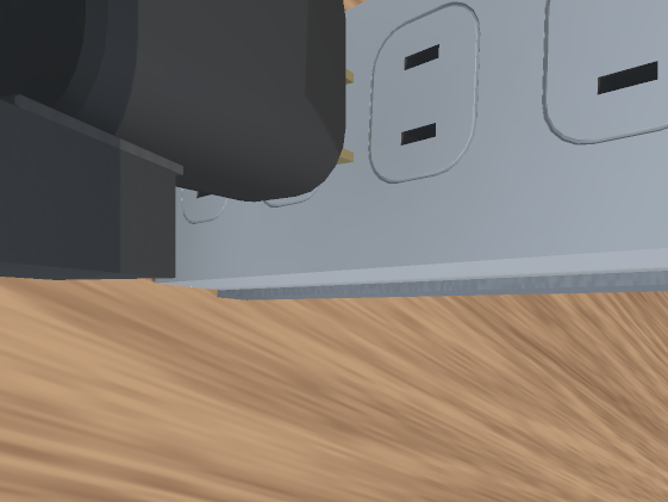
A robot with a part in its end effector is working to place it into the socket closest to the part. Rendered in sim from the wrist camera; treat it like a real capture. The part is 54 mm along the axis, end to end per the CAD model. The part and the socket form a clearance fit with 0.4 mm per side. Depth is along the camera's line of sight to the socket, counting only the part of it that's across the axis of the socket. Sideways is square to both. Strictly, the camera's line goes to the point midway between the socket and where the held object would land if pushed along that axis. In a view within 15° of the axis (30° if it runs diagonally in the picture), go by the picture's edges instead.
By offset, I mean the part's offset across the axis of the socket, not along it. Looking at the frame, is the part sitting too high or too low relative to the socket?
Too low

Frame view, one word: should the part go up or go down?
up

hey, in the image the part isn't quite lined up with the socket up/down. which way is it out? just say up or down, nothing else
down

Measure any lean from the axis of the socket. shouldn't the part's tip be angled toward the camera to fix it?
yes

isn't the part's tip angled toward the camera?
no

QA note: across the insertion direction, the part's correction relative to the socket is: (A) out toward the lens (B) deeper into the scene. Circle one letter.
A
